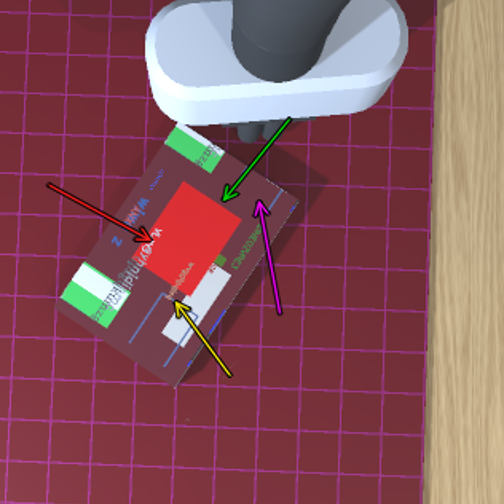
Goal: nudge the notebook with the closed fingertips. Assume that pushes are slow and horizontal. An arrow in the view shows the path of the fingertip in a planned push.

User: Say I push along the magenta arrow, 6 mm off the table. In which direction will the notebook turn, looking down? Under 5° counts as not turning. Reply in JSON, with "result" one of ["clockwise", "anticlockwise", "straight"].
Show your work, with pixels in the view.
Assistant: The push goes from (280, 313) to (259, 202).
In the view, it goes mostly up.
The center of mass is at (176, 254).
The push's line passes right of the center of mass.
Pushing up, right of the center of mass, turns it counterclockwise.
Answer: {"result": "anticlockwise"}
